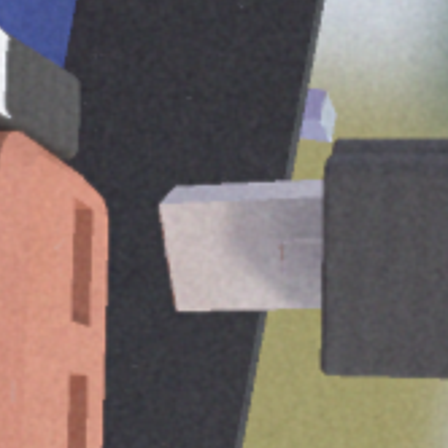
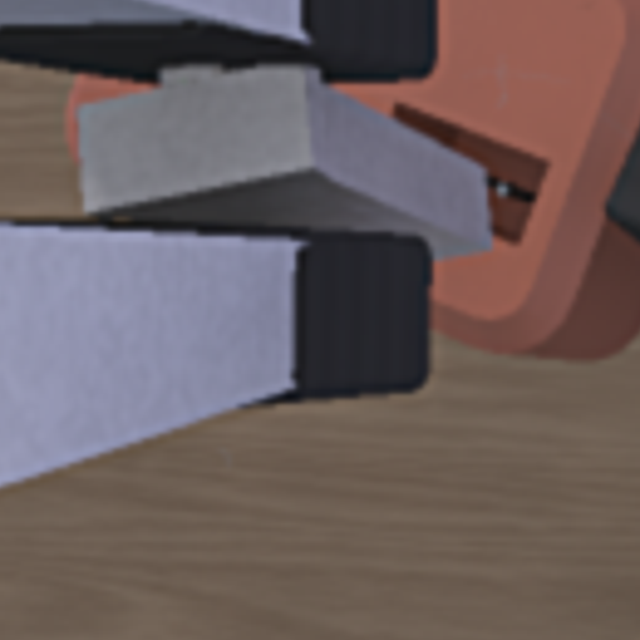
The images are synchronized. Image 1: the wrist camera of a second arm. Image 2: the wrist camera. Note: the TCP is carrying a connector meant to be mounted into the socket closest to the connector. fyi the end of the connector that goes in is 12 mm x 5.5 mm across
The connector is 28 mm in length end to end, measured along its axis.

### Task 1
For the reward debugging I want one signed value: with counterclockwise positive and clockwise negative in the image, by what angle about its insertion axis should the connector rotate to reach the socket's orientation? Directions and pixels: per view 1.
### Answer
-31°
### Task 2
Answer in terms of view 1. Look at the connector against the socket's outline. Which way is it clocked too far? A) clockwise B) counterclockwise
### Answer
B
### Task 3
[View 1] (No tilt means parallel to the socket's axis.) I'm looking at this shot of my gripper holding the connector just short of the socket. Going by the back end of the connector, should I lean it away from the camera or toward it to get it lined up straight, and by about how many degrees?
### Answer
Away from the camera, 5°
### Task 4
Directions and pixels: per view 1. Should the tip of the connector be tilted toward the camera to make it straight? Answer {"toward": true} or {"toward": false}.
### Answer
{"toward": true}
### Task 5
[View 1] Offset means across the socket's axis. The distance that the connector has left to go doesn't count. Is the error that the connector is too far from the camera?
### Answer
Yes
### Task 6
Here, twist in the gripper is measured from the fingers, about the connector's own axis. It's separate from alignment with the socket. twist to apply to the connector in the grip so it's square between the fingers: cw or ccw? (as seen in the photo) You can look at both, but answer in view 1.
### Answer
cw
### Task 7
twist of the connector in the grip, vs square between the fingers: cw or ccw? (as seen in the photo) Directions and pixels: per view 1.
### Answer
ccw
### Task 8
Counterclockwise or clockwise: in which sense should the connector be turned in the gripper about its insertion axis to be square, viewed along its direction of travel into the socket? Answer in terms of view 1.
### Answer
Clockwise
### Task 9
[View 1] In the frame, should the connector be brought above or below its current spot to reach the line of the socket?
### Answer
Below
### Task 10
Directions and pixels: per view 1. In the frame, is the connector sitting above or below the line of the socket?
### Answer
Above
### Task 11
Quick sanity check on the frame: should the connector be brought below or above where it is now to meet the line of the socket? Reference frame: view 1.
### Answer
Below
